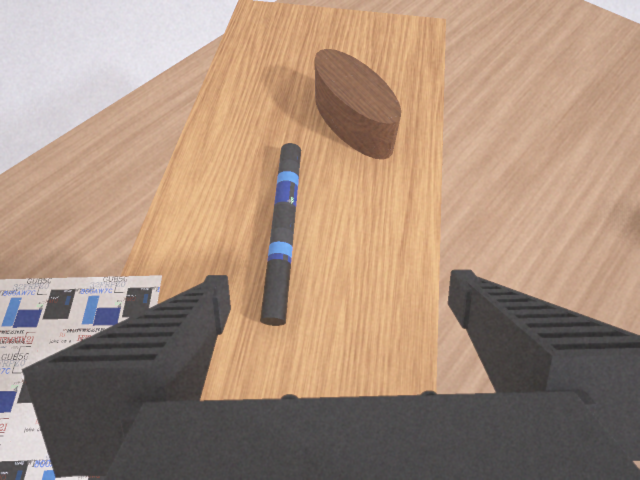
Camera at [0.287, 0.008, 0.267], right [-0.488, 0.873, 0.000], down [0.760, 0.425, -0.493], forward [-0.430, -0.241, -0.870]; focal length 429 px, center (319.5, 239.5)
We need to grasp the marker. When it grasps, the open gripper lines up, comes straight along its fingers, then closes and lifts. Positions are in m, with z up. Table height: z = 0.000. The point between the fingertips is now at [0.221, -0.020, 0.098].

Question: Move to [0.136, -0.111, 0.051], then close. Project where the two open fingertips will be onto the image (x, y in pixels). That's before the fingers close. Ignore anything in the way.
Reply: [202, 150] and [345, 147]

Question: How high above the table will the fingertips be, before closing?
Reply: 0.051 m

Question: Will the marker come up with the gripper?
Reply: No

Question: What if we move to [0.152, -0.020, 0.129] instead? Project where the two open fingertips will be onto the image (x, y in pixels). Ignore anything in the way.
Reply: [309, 133] and [525, 129]

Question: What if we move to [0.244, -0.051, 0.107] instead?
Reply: [126, 293] and [359, 288]

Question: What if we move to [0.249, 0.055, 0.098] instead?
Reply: [356, 453] and [617, 446]

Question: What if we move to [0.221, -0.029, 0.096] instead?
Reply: [212, 284] and [428, 279]
